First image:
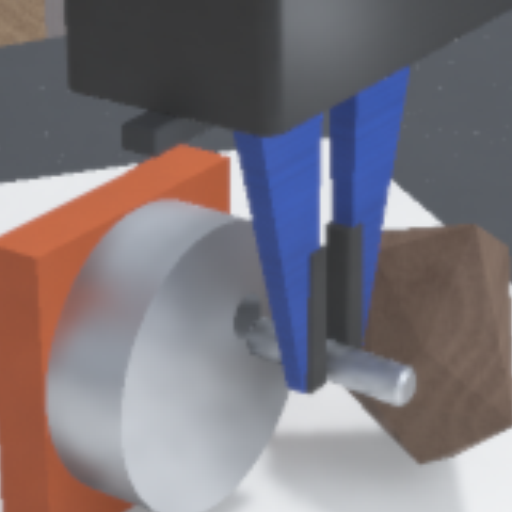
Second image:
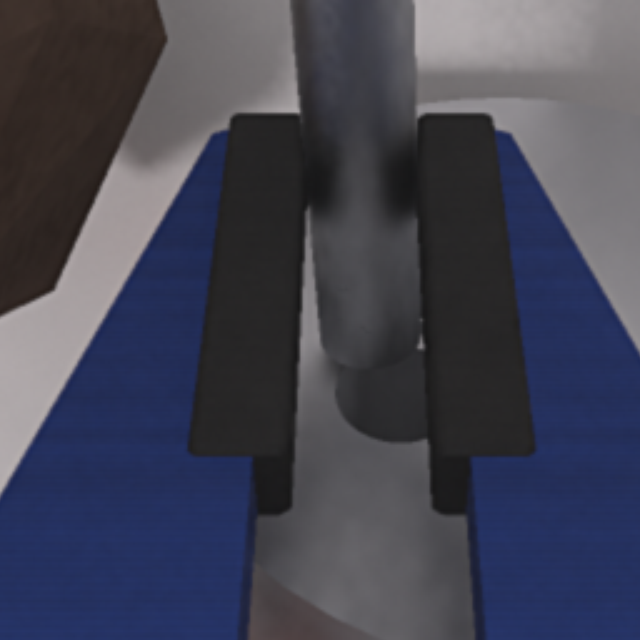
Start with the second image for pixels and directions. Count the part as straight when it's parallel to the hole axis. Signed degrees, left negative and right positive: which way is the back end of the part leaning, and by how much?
-3°

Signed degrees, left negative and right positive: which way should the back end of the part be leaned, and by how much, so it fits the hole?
+3°

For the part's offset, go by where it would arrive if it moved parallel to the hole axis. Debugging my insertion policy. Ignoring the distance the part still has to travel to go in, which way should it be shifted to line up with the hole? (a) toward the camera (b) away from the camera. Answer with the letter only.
a

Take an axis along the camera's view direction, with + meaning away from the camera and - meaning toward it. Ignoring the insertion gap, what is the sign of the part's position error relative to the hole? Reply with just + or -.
+

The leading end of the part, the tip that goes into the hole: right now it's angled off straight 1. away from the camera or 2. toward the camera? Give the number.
2

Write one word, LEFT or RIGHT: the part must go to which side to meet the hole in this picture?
RIGHT
